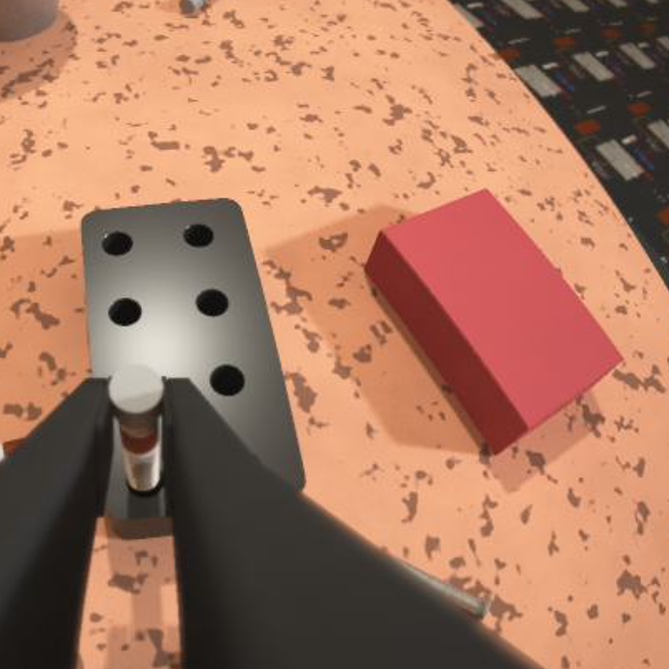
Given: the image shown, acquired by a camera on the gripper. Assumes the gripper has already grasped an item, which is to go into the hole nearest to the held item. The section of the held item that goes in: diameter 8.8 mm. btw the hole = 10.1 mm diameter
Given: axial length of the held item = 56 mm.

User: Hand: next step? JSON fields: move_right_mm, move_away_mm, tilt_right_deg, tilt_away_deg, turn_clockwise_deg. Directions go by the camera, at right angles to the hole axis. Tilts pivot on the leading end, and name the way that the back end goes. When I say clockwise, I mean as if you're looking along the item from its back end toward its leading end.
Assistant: {"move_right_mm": 0.4, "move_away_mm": 0.0, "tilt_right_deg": 0, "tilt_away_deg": 0, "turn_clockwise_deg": 0}
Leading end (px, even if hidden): (143, 476)
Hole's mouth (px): (144, 480)
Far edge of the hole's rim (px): (143, 463)
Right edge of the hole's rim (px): (162, 478)
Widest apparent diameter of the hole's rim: 36 px
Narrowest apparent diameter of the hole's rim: 34 px
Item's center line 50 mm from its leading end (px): (136, 400)
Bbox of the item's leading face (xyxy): [128, 463, 157, 490]
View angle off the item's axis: 18 degrees
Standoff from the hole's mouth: 3.4 mm
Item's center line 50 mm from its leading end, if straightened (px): (136, 400)
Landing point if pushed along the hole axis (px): (143, 480)
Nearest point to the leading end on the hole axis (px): (144, 476)
